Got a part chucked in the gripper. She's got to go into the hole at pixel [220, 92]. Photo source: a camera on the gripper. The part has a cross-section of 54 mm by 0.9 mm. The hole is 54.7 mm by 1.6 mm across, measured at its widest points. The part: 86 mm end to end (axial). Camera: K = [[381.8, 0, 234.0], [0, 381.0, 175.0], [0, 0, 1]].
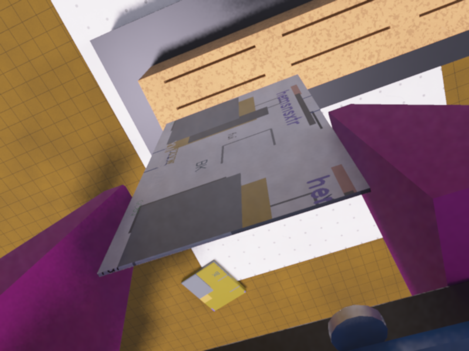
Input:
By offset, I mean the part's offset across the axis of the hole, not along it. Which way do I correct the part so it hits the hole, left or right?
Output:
left

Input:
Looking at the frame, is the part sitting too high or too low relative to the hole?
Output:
Too high

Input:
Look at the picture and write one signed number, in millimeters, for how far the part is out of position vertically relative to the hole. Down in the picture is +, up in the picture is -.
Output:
-17 mm

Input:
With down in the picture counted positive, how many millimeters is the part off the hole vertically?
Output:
-17 mm
